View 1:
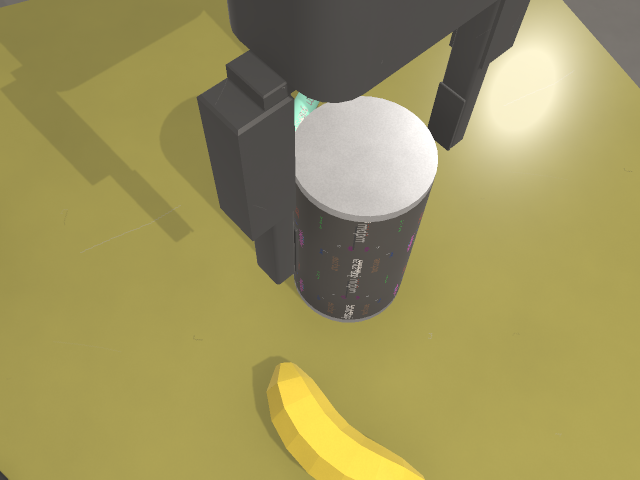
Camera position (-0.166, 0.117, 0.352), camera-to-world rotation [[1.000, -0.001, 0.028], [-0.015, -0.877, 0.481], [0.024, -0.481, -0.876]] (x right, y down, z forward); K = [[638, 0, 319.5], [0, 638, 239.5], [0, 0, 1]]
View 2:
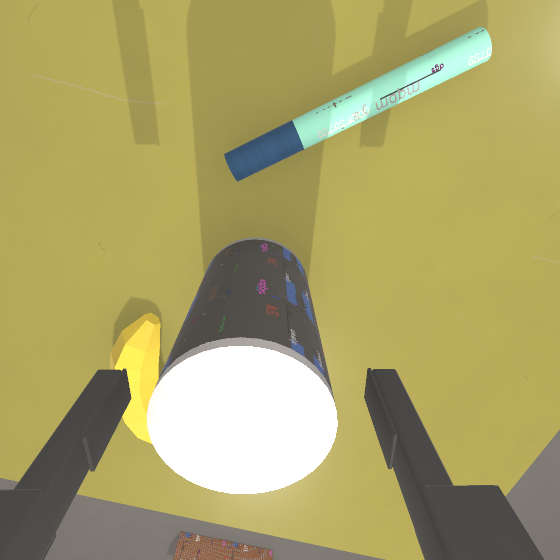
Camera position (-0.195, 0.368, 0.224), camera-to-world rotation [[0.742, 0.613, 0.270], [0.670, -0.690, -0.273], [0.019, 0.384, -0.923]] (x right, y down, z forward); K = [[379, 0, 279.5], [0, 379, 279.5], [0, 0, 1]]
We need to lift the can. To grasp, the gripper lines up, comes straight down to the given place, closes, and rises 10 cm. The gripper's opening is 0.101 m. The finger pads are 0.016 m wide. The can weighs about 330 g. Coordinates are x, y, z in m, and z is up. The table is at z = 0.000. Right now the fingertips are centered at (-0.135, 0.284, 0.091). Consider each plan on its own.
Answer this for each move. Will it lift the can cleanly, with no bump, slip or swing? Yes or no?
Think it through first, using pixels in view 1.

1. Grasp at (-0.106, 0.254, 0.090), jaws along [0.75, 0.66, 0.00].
Open fingertips: (352, 321) and (500, 193)
Their height above the table: 0.090 m
Way in: clear.
Between the pads: nothing. They close 0.006 m to the side of it.
Answer: No

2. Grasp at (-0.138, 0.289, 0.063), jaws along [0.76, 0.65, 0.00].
Open fingertips: (279, 274) and (420, 167)
Their height above the table: 0.063 m
Way in: clear.
The fingers overlap it by 0.059 m from their tips.
Width at the pads: 0.065 m
Once gripped, the pads press on it head-on.
Weight: about 330 g
Center of mass: (354, 221), 0.001 m horizontally from the middle of where it's gripped
The pads can hold that.
Answer: Yes

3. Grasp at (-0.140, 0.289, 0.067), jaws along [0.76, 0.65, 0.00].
Open fingertips: (276, 271) and (418, 163)
Their height above the table: 0.067 m
Way in: clear.
The fingers overlap it by 0.055 m from their tips.
Width at the pads: 0.065 m
Once gripped, the pads press on it head-on.
Weight: about 330 g
Center of mass: (354, 221), 0.002 m horizontally from the middle of where it's gripped
The pads can hold that.
Answer: Yes

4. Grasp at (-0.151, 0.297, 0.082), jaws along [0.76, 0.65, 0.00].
Open fingertips: (253, 242) and (401, 134)
Their height above the table: 0.082 m
Way in: clear.
The fingers overlap it by 0.040 m from their tips.
Width at the pads: 0.063 m
Once gripped, the pads press on it about 15° from head-on.
Weight: about 330 g
Center of mass: (354, 221), 0.015 m horizontally from the middle of where it's gripped
The pads can hold that.
Answer: Yes

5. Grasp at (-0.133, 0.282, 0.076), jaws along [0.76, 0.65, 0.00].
Open fingertips: (289, 276) and (435, 164)
Their height above the table: 0.076 m
Way in: clear.
The fingers overlap it by 0.046 m from their tips.
Width at the pads: 0.065 m
Once gripped, the pads press on it head-on.
Weight: about 330 g
Center of mass: (354, 221), 0.008 m horizontally from the middle of where it's gripped
The pads can hold that.
Answer: Yes

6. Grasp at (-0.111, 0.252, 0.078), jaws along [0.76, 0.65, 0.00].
Open fingertips: (337, 333) and (485, 209)
Their height above the table: 0.078 m
Way in: clear.
Between the pads: nothing. They close 0.004 m to the side of it.
Answer: No

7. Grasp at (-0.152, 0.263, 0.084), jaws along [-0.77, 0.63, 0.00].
Open fingertips: (251, 186) and (417, 303)
Their height above the table: 0.084 m
Way in: clear.
The fingers overlap it by 0.038 m from their tips.
They meet a corner or a slope.
That's too steep for friction to hold.
Answer: No

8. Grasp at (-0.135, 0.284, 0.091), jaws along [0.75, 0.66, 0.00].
Open fingertips: (287, 259) and (436, 142)
Their height above the table: 0.091 m
Way in: clear.
The fingers overlap it by 0.031 m from their tips.
Width at the pads: 0.065 m
Once gripped, the pads press on it head-on.
Weight: about 330 g
Center of mass: (354, 221), 0.005 m horizontally from the middle of where it's gripped
The pads can hold that.
Answer: Yes
